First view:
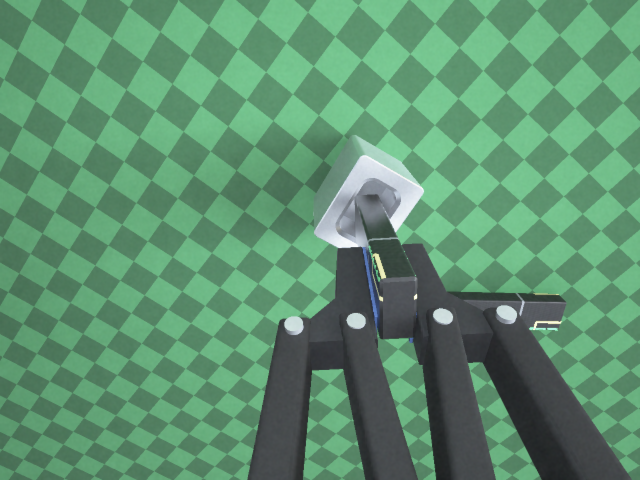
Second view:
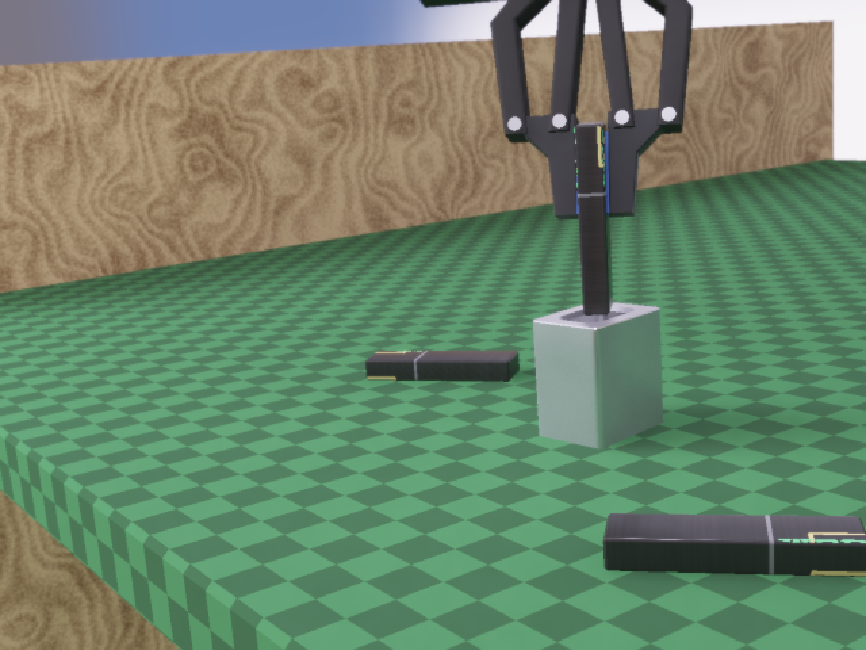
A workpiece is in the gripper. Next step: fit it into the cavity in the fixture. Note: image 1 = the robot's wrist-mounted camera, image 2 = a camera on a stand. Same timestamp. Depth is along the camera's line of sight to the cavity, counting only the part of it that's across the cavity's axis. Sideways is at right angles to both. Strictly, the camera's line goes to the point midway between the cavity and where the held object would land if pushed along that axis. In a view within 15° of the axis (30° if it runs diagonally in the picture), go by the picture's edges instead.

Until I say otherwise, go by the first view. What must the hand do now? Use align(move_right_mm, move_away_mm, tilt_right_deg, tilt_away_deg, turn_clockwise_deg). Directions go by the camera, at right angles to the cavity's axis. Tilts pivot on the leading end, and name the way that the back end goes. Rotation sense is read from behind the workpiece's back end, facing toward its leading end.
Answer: align(0.8, -0.6, 0, 0, 33)
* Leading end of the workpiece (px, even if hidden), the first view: (366, 216)
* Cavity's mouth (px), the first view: (367, 213)
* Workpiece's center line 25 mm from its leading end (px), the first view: (376, 244)
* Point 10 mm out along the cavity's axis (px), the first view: (371, 223)
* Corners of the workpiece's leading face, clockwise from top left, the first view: (356, 196), (376, 195), (376, 235), (357, 236)
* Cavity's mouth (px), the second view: (596, 313)
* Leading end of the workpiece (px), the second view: (598, 310)
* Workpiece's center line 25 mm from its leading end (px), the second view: (595, 237)
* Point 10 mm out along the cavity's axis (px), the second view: (595, 284)
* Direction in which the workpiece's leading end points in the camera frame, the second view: [0.07, 0.97, 0.21]
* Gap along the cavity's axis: 1.1 mm
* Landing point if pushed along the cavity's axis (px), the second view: (598, 313)
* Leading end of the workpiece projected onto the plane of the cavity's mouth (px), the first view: (366, 215)
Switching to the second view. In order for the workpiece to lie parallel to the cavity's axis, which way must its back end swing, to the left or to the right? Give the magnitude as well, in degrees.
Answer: 0°
